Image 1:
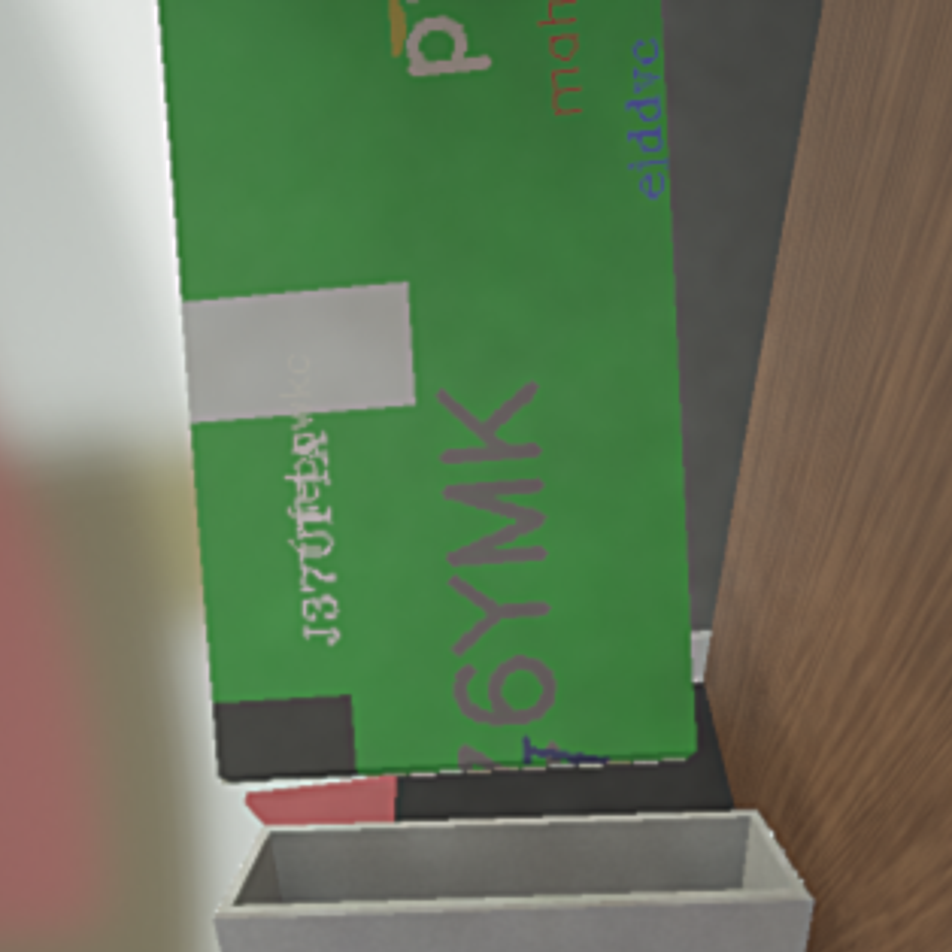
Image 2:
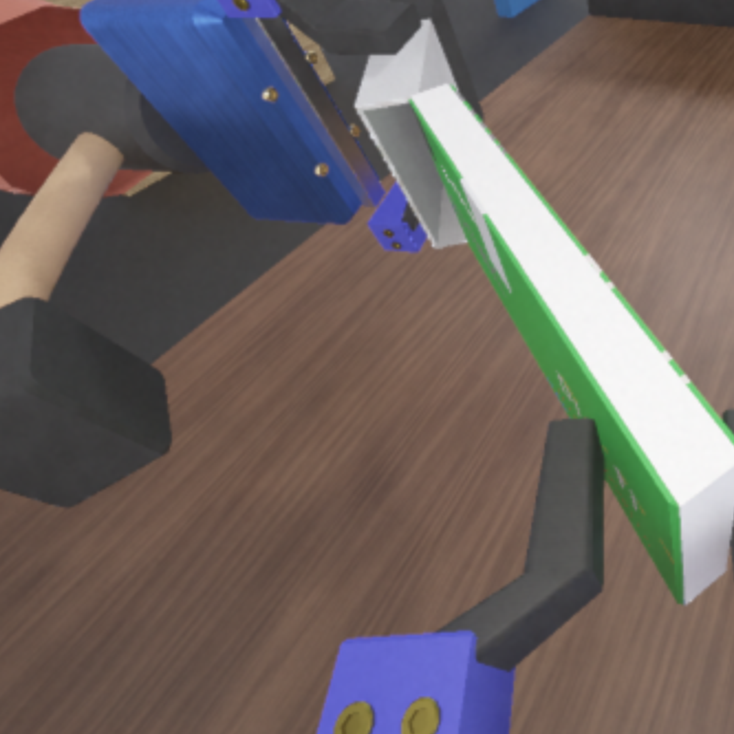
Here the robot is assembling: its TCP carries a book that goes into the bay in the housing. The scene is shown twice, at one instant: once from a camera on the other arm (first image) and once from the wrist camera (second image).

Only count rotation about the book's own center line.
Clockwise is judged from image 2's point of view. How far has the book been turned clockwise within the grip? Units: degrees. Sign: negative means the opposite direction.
-1.1
